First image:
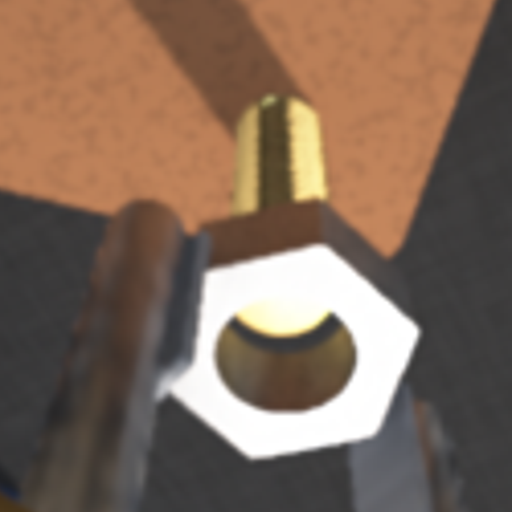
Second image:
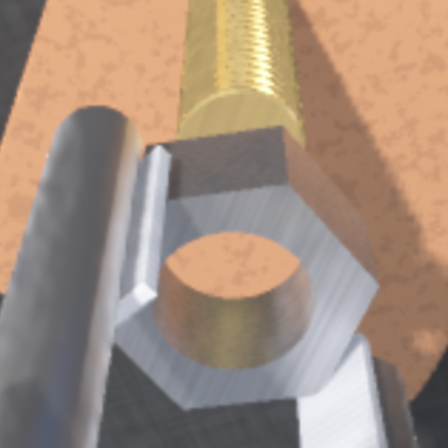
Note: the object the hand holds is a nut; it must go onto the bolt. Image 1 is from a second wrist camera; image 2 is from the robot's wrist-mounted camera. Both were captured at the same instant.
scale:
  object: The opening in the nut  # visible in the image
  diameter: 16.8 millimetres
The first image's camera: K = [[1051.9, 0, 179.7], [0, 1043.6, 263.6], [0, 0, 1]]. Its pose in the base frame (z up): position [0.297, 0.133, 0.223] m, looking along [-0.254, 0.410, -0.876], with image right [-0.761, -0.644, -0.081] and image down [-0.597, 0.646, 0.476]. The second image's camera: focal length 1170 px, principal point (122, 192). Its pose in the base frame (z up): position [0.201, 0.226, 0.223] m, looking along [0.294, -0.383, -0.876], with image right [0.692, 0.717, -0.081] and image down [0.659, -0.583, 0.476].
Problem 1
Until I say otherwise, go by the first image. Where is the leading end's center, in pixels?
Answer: (284, 297)

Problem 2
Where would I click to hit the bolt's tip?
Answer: (280, 288)

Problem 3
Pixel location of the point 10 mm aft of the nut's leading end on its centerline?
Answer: (285, 340)

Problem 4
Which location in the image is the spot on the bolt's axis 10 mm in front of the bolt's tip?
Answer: (281, 326)

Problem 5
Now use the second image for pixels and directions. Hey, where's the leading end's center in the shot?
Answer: (232, 235)

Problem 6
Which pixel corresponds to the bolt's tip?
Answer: (240, 149)

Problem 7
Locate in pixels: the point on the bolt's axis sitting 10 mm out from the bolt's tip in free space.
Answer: (241, 189)

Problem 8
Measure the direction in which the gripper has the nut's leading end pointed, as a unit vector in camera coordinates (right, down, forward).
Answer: [0.08, -0.48, 0.88]

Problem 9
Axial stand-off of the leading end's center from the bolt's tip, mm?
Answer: 11 mm

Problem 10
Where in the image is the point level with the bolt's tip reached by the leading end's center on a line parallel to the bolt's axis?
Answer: (232, 187)

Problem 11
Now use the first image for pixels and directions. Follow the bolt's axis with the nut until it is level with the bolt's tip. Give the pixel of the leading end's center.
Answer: (284, 254)

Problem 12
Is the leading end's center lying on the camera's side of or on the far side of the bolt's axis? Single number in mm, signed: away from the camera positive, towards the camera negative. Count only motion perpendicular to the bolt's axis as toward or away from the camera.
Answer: -5

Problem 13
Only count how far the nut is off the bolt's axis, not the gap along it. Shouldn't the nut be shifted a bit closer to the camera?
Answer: No

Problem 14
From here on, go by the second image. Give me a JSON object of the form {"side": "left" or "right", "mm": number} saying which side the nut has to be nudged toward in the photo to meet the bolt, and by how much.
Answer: {"side": "right", "mm": 1}

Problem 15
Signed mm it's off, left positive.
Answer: 1 mm
